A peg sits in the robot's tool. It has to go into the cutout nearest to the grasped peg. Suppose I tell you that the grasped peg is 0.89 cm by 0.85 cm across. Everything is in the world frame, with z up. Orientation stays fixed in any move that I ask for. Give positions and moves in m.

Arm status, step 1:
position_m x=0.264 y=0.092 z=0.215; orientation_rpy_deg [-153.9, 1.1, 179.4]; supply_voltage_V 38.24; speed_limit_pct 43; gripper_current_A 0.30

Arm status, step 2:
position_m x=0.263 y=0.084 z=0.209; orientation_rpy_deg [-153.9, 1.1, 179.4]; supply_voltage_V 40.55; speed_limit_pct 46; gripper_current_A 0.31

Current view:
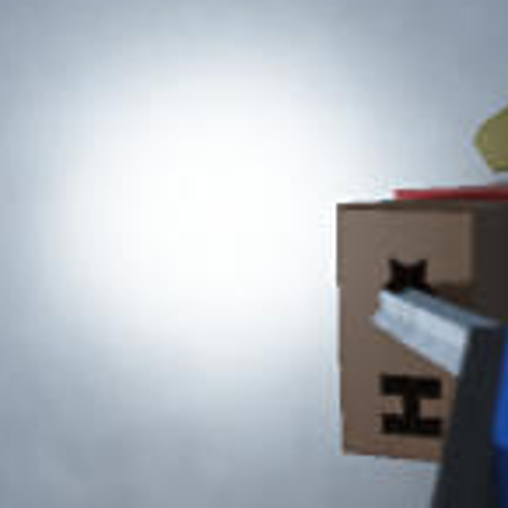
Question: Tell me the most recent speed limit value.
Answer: 46%

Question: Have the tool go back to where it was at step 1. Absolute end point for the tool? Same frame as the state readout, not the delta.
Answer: x=0.264 y=0.092 z=0.215
